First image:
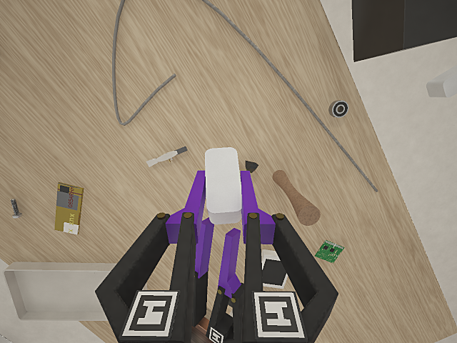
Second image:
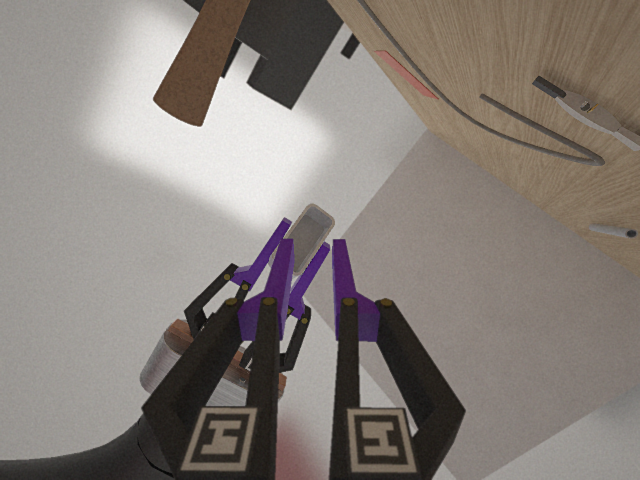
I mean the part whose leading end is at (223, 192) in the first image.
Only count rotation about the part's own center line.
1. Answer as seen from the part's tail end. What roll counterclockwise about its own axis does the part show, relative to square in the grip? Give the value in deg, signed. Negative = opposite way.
5
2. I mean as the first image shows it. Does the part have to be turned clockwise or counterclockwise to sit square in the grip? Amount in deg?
Clockwise, 5°
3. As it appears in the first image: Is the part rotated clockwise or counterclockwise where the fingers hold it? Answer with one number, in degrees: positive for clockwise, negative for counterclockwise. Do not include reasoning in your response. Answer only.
-5
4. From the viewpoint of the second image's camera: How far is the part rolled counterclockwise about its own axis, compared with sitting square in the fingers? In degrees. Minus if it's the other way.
-5
